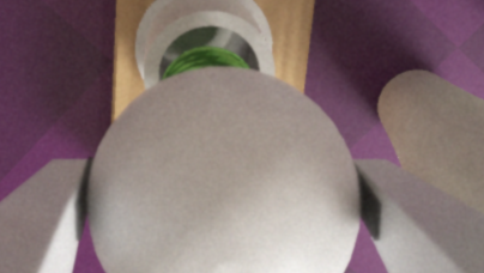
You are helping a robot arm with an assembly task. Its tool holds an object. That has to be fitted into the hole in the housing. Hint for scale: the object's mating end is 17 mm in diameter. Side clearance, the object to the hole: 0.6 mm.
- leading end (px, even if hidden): (207, 89)
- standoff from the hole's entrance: 4.7 mm
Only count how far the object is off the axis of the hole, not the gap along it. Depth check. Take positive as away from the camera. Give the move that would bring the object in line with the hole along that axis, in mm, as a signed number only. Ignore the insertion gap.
-1.0
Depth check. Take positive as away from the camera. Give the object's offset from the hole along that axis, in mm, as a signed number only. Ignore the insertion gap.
+1.0
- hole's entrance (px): (209, 75)
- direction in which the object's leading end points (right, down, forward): [0.00, -0.37, 0.93]
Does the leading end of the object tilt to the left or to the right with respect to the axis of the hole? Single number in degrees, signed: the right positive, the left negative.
1.4
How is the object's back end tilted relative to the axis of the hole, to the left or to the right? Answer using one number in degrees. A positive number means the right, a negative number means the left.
-1.4
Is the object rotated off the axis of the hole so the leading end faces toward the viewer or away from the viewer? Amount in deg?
toward, 3.9 deg
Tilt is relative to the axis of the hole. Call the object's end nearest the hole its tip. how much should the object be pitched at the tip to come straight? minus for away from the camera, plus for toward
-3.9°
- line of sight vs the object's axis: 22.5 deg
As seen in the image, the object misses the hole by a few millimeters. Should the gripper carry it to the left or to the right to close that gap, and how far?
To the right, 0.8 mm
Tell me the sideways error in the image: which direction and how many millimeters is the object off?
Left, 0.8 mm
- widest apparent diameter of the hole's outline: 102 px
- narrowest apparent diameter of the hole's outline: 96 px
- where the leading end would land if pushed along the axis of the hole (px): (206, 81)
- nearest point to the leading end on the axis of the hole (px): (211, 83)
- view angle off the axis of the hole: 17.6 deg
